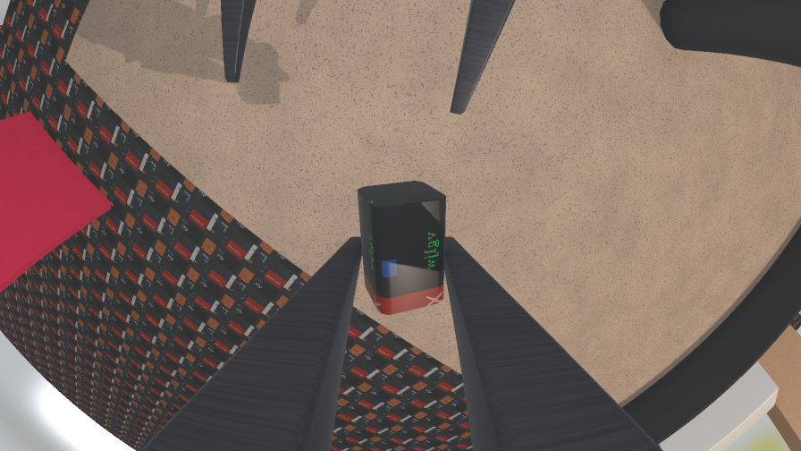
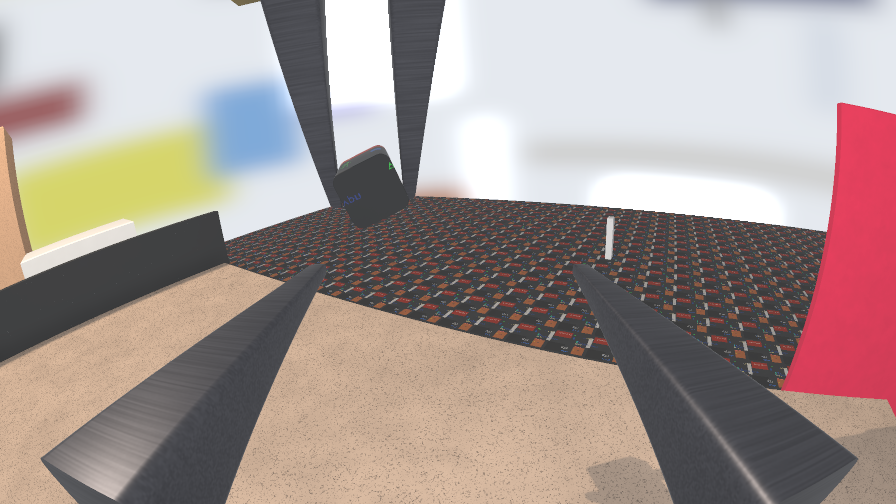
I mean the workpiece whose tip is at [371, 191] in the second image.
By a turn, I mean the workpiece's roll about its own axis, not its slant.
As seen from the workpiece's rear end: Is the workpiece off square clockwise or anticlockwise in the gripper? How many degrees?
19.9° clockwise
